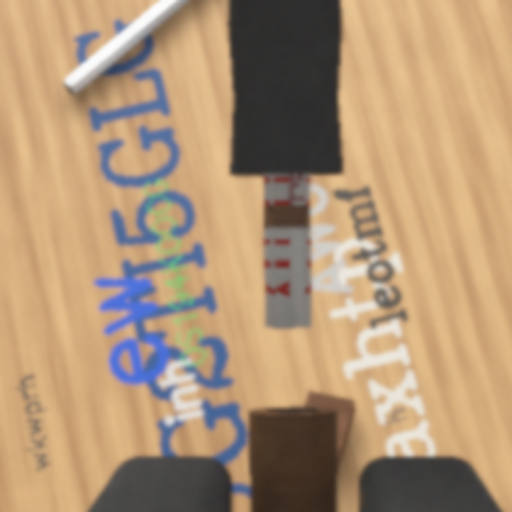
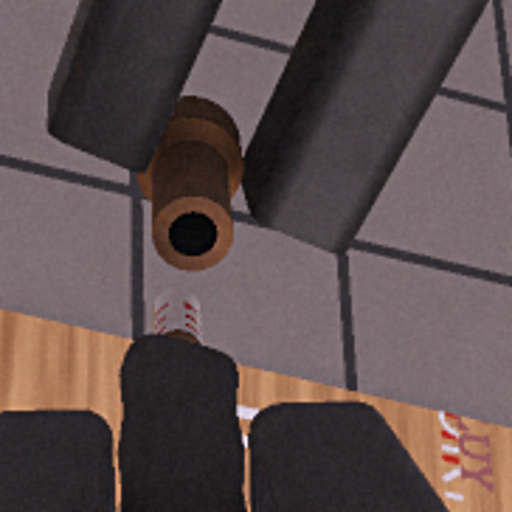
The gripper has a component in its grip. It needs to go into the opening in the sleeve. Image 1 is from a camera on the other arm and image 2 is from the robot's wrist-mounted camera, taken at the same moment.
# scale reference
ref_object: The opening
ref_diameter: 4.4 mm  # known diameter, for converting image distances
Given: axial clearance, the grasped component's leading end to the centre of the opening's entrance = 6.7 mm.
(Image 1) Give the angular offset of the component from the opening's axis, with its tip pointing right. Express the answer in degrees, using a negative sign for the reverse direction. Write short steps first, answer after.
Tip at (288, 327)
20 mm back along its center line: (285, 91)
If it were straight, that would be at (285, 91)
The difference has a component of 0.0 px right
At about 11.82 px/mm, that's 0.0 / 11.82 = 0.0 mm
Its tail end leans asin(0.0 / 20) = 0° that way
Answer: 0
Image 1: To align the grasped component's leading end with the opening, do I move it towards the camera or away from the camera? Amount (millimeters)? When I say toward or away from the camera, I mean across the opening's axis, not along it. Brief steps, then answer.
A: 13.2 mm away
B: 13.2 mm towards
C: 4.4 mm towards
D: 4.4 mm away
Image 1: tip at (288, 327), opening at (292, 410)
Image 2: tip at (176, 308), opening at (192, 234)
Let g be the gap along the axis, d the offset away from image 1's camera, and s the offset to the right in image 1
s ≈ -0.3 mm
In image 1 it looks 7.1 mm out along the axis: 1.0 g + 0.09 d = 7.1
In image 2 it looks 6.4 mm out along the axis: 0.4 g + 0.82 d - 0.41 s = 6.4
Solving: g = 6.7 mm, d = 4.4 mm
Answer: C
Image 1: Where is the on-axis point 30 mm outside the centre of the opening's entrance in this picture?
(288, 46)
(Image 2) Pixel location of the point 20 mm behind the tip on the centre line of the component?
(180, 416)
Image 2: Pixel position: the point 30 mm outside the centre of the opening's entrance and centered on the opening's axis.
(200, 389)
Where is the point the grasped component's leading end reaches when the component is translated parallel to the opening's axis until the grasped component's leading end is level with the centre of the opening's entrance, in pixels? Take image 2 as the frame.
(175, 276)
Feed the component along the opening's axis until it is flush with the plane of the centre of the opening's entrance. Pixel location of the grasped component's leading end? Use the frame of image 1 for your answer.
(289, 405)
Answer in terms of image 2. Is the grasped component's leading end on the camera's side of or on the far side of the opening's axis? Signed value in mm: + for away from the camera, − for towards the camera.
4.1
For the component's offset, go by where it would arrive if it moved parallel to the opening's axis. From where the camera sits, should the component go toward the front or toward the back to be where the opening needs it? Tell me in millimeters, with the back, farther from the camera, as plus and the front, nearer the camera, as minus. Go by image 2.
-4.1 mm
